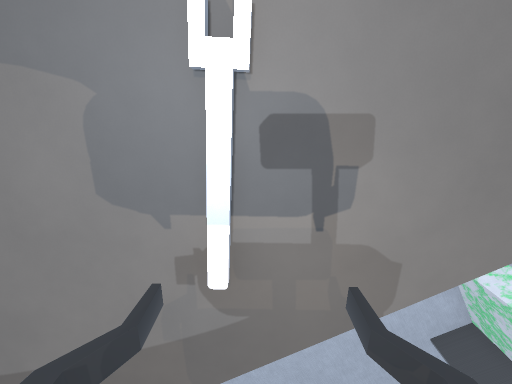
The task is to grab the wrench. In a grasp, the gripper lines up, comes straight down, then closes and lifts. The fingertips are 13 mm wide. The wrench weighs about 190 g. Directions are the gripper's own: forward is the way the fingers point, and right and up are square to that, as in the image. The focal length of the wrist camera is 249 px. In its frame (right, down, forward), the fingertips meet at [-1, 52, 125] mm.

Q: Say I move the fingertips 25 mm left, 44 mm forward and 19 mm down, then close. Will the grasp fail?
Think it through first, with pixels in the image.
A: Open fingertips: [152, 271] and [286, 274]
Their height above the table: 6 mm
Way in: clear.
The fingers overlap it by 3 mm from their tips.
Width at the pads: 14 mm
Once gripped, the pads press on it head-on.
Weight: about 190 g
Center of mass: [219, 152], 83 mm horizontally from the middle of where it's gripped
The pads can hold that.
Answer: No.

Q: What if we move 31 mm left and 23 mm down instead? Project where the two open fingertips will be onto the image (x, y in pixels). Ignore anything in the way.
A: [107, 329] and [282, 333]

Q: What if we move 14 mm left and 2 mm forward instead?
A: [137, 291] and [319, 294]

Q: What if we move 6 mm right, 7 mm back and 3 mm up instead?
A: [168, 299] and [365, 302]

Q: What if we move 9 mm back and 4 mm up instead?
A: [154, 300] and [354, 303]
